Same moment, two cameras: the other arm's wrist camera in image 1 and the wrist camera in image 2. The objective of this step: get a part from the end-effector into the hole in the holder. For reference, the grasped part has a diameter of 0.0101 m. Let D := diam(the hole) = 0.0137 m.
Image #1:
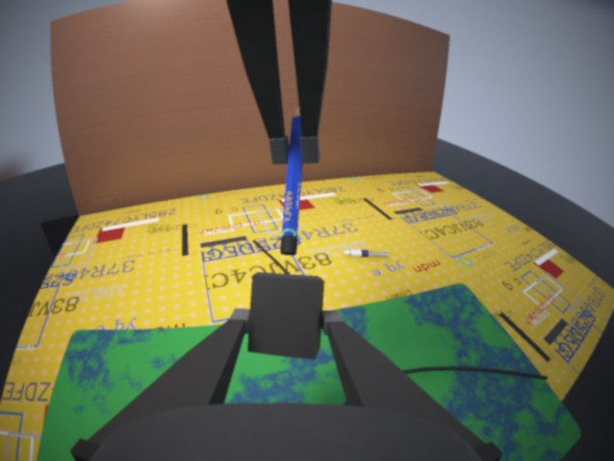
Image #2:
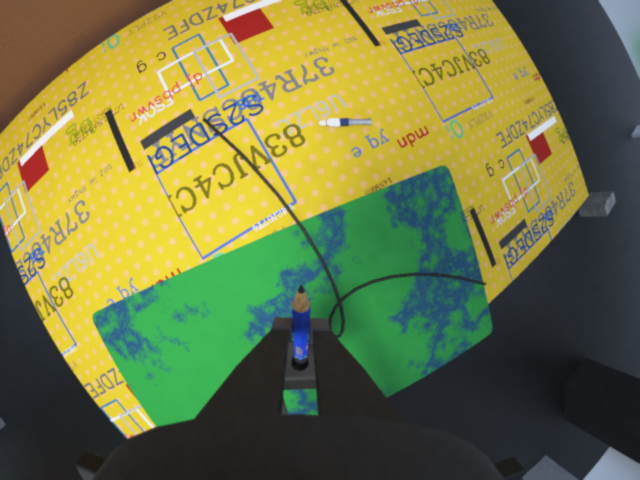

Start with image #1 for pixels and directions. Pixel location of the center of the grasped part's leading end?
(288, 254)
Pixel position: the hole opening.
(285, 274)
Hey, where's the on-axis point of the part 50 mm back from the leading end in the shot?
(294, 175)
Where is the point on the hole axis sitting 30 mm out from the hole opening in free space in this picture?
(289, 224)
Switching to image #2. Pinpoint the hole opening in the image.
(299, 362)
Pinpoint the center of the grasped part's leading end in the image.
(300, 357)
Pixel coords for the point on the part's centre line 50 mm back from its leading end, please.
(300, 334)
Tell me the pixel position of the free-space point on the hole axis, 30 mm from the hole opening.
(300, 350)
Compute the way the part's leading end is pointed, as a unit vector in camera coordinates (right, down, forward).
[-0.06, 0.62, 0.78]
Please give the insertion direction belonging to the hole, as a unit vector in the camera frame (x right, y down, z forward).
[-0.06, 0.63, 0.78]
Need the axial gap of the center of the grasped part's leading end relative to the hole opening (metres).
0.0116 m
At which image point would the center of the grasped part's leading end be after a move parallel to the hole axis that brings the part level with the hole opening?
(300, 361)
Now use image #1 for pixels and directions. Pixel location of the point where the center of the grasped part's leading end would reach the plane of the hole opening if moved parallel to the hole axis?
(286, 274)
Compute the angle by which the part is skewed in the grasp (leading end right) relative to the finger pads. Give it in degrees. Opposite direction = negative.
0
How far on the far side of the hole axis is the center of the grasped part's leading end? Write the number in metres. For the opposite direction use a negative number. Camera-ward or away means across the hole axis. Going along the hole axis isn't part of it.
0.0004
